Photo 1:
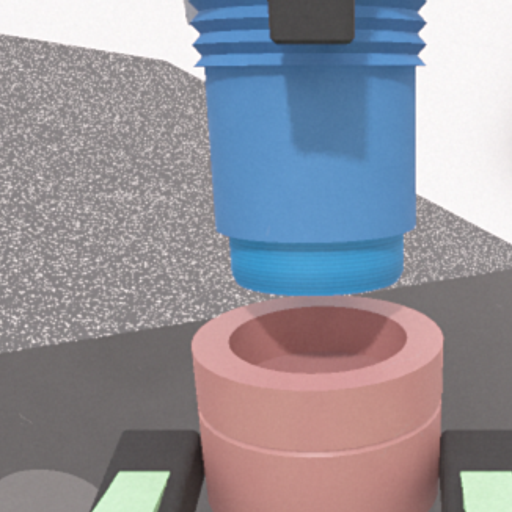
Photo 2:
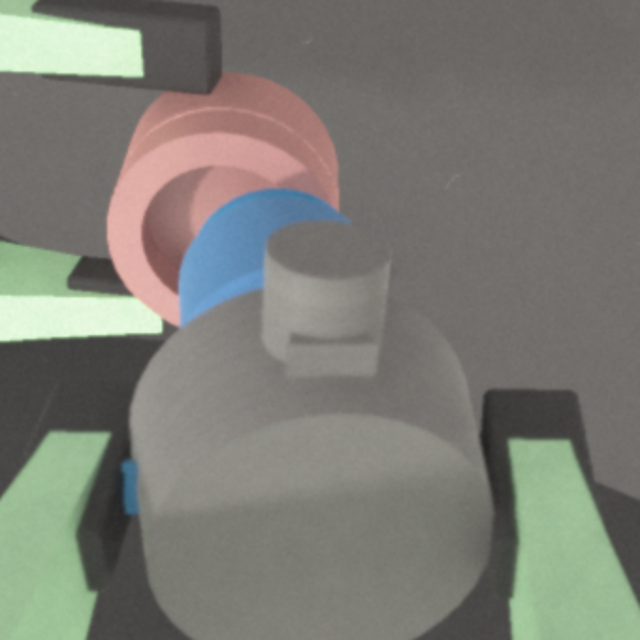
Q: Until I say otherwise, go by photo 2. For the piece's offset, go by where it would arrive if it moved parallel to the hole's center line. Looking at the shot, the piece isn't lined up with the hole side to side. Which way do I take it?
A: Left
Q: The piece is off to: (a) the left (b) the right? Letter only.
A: b
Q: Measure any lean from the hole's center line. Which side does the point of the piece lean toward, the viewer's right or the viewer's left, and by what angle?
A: The viewer's left, 7°
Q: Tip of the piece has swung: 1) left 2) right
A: 1
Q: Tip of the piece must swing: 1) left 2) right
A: 2
